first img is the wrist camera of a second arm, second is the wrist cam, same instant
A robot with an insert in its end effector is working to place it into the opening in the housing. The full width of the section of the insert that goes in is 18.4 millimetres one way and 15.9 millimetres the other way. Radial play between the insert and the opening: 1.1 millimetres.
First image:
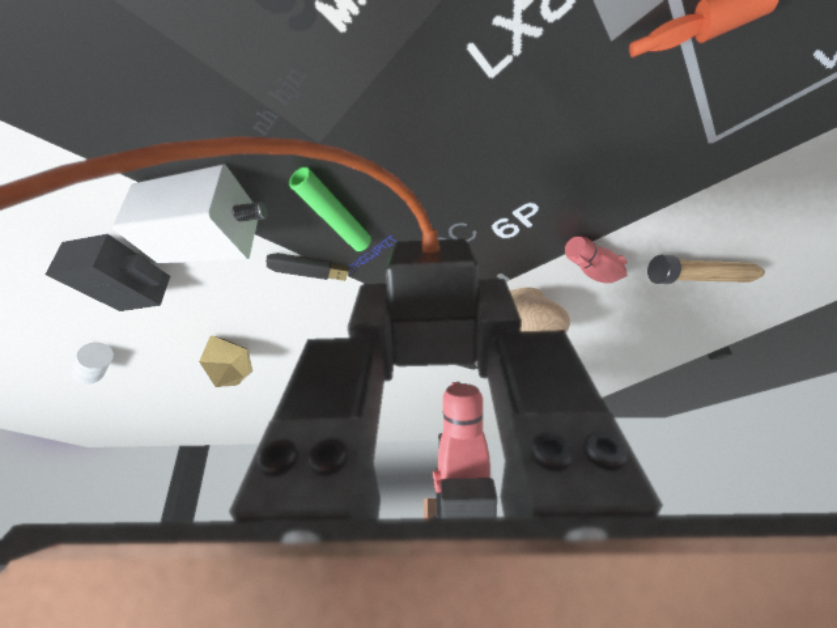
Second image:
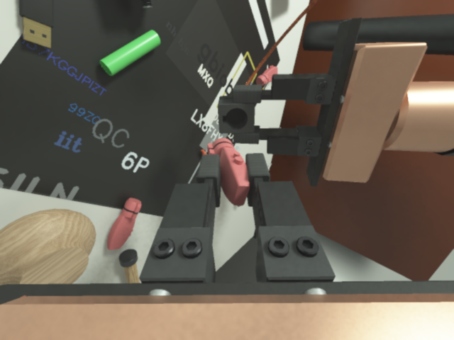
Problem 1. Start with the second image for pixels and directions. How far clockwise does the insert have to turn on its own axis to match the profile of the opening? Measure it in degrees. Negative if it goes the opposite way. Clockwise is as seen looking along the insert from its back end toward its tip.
-15
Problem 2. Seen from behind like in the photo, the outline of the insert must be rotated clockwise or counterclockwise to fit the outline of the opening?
counterclockwise
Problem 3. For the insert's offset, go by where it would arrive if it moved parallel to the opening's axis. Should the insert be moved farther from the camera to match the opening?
No
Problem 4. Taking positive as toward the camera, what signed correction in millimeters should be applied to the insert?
+10.8 mm
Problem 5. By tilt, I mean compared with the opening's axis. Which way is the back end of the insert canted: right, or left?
It's canted right.
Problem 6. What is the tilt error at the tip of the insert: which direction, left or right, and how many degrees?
Left, 12°
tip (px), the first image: (462, 389)
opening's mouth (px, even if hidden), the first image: (434, 342)
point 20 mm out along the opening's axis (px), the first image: (436, 392)
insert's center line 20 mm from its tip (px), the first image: (463, 436)
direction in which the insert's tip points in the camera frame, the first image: [-0.04, -0.98, -0.21]
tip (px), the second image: (221, 146)
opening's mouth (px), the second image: (236, 119)
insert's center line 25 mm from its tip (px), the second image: (228, 163)
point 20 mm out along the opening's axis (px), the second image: (237, 128)
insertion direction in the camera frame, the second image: [0.01, -0.55, 0.84]
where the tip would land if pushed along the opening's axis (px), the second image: (222, 131)
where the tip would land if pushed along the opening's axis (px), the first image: (462, 325)
